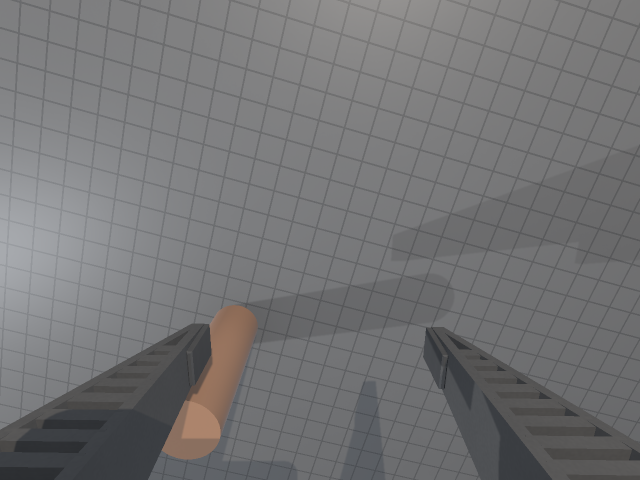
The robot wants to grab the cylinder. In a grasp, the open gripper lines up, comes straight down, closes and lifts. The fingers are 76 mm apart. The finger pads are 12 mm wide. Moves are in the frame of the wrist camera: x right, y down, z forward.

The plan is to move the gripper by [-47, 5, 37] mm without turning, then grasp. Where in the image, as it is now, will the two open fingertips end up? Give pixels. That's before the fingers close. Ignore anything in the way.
[133, 327] and [298, 329]

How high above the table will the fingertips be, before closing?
26 mm

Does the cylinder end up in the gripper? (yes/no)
yes

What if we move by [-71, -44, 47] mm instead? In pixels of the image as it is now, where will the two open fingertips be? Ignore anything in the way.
[94, 222] and [250, 224]

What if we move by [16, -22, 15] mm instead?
[263, 274] and [453, 277]
